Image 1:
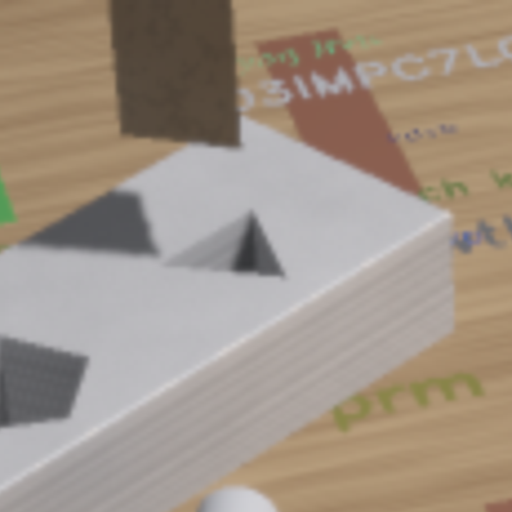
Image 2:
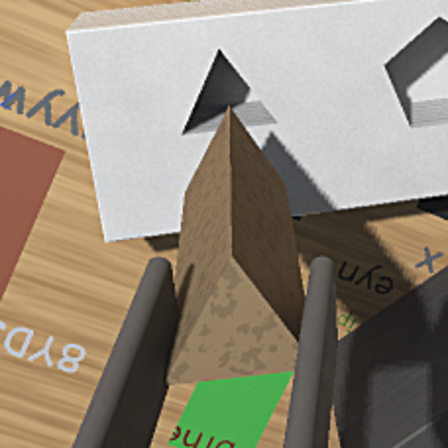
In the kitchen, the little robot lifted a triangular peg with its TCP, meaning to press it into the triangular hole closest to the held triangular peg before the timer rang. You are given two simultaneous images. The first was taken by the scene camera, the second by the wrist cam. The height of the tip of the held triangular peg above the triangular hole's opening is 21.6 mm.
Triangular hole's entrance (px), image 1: (232, 250)
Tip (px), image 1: (193, 123)
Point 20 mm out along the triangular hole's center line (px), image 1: (225, 144)
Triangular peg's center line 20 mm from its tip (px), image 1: (184, 12)
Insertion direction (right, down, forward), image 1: [0.07, 0.70, 0.71]
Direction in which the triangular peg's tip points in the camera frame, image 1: [0.07, 0.70, 0.71]
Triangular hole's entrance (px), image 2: (226, 102)
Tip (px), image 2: (233, 161)
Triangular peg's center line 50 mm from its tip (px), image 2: (236, 264)
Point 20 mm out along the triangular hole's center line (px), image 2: (226, 128)
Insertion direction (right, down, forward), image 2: [-0.18, -0.28, 0.94]
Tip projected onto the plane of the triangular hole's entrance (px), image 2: (232, 130)
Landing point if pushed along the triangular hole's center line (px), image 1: (201, 237)
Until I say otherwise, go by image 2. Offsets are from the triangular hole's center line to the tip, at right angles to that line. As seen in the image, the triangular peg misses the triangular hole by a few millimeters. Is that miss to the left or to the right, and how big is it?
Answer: To the right, 1.3 mm
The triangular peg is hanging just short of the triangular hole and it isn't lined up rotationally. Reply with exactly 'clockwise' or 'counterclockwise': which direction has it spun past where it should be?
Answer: clockwise
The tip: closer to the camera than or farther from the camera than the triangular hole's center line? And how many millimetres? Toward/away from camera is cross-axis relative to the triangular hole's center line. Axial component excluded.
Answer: Farther, 6.7 mm
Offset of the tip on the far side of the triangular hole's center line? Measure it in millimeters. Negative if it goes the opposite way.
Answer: 6.7
